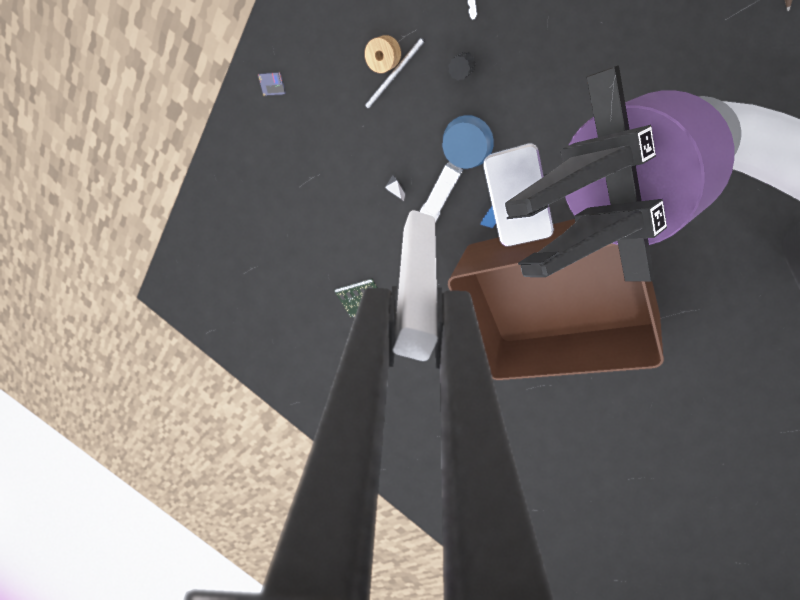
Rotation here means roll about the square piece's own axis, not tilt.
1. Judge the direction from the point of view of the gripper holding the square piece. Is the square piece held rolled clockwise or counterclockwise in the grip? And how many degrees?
16° clockwise

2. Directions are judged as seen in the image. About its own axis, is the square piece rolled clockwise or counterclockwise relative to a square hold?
Clockwise

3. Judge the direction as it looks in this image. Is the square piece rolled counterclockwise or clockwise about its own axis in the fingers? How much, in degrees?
16° clockwise
